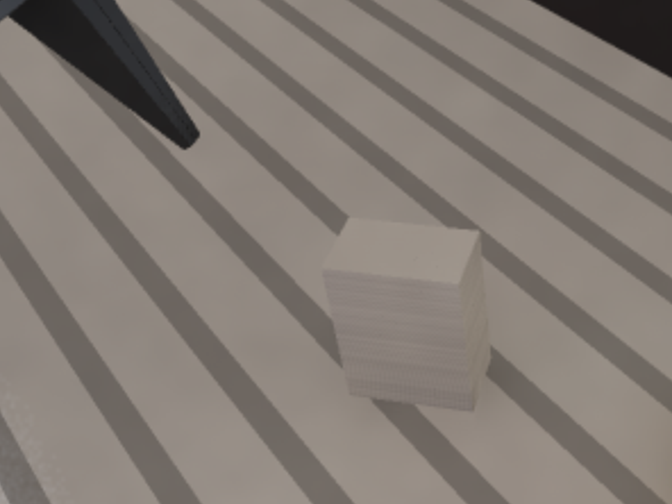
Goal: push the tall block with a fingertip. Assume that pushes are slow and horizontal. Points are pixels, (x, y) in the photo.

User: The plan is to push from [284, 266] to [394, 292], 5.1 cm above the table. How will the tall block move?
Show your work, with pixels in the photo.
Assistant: In the photo, it goes mostly right.
The center of mass is at [411, 316]. Projected to the push's height, it's at [408, 295].
The push's line passes through the center of mass.
Pushing right, through the center of mass, slides it with almost no turn.
Answer: It slides along with almost no turn.
